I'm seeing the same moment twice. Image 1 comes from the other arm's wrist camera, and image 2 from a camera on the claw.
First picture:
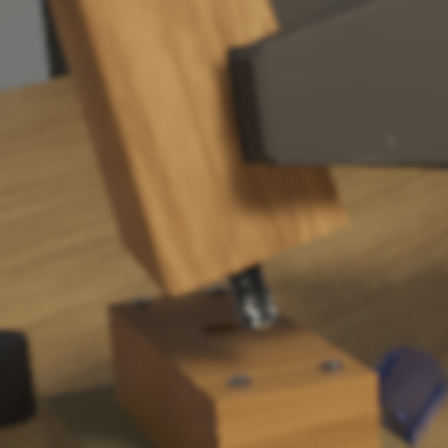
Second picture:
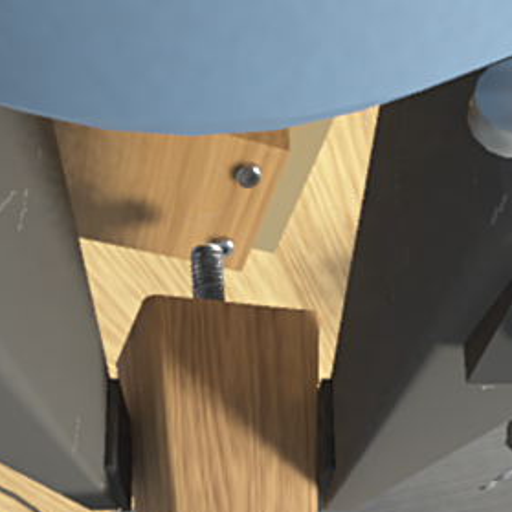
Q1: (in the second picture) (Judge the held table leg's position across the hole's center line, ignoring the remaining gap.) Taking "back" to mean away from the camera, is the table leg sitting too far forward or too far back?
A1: too far back
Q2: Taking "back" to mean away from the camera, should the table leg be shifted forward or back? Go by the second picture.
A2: forward
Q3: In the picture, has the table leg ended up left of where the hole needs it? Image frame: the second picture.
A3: No
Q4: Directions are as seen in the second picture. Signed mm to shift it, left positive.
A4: 30.9 mm
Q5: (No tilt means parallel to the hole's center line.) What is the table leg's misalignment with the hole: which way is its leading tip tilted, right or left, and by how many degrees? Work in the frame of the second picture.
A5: Left, 4 degrees
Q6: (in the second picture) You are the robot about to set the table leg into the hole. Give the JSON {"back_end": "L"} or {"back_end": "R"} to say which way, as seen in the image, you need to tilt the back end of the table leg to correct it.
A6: {"back_end": "L"}
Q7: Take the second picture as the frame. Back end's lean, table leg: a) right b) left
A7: a
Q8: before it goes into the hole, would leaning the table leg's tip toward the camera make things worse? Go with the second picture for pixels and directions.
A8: yes
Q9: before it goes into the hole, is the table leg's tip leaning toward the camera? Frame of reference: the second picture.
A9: yes
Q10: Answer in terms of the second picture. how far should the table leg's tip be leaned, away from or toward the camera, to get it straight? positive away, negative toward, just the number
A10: +16°
